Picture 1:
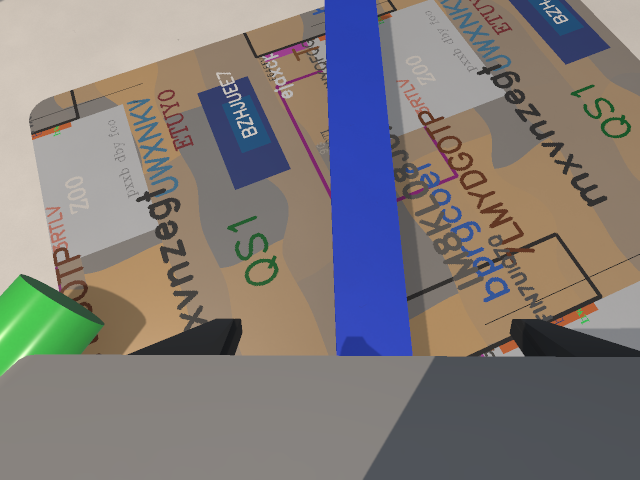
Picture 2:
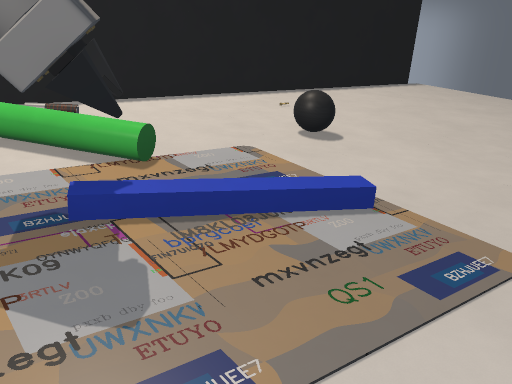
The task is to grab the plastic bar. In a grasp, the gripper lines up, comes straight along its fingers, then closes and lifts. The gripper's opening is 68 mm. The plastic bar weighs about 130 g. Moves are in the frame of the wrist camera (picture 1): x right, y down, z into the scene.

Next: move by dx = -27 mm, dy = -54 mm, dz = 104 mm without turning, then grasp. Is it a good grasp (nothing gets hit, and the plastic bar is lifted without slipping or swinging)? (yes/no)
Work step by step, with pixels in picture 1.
Open fingertips: (226, 177) and (360, 175)
Their height above the table: 6 mm
Way in: a finger hits the plastic bar at (364, 189).
Answer: no

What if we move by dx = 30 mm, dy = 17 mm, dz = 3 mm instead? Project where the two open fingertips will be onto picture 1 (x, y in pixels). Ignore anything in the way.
(358, 386) and (620, 388)

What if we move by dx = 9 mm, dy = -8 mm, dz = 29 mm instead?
(287, 283) and (497, 283)

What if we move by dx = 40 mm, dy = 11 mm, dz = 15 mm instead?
(388, 353) and (625, 354)

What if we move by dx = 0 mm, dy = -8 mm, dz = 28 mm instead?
(258, 283) and (469, 282)

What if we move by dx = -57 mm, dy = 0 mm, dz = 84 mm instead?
(154, 287) and (300, 287)

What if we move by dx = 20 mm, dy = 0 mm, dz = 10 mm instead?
(319, 317) and (565, 318)
